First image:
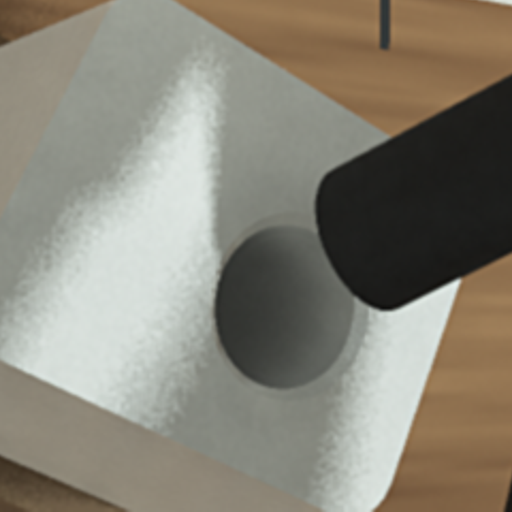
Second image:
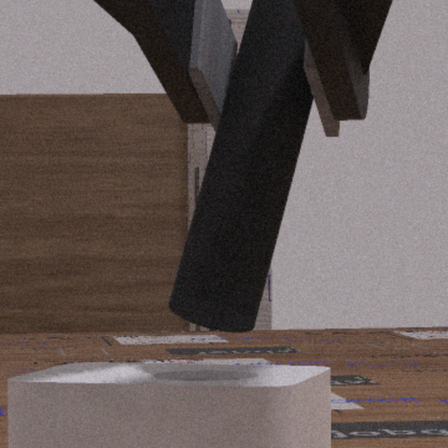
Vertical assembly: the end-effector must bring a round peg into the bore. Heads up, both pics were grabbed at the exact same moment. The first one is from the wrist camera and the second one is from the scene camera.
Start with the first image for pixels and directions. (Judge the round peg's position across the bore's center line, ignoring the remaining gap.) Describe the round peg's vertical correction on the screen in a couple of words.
Move it down
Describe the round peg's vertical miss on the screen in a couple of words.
Too far up
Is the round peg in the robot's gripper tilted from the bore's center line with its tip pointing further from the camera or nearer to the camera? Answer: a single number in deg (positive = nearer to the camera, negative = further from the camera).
21
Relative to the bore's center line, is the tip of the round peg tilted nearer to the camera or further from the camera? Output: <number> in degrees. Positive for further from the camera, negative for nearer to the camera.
-21
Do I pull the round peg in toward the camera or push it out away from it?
Pull it in toward the camera, 3.0 mm.
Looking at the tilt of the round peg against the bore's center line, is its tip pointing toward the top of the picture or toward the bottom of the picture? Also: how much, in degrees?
15 deg down
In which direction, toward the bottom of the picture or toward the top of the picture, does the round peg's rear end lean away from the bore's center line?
Up
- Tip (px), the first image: [366, 238]
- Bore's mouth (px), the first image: [292, 305]
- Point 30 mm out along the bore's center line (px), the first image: [479, 278]
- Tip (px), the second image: [211, 315]
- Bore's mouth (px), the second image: [204, 375]
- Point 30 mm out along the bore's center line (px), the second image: [202, 195]
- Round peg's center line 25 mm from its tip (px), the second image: [246, 183]
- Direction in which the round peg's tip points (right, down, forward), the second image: [-0.27, 0.92, -0.30]
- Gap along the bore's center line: 9.6 mm
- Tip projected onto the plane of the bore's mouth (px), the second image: [211, 372]
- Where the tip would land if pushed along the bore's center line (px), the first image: [312, 247]
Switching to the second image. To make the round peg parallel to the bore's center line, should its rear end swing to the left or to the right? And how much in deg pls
15 deg left
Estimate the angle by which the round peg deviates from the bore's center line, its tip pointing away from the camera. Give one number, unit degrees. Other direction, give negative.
-21
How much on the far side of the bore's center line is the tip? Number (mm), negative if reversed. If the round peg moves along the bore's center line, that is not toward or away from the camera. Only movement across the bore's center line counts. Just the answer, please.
5.9
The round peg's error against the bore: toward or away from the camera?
Away
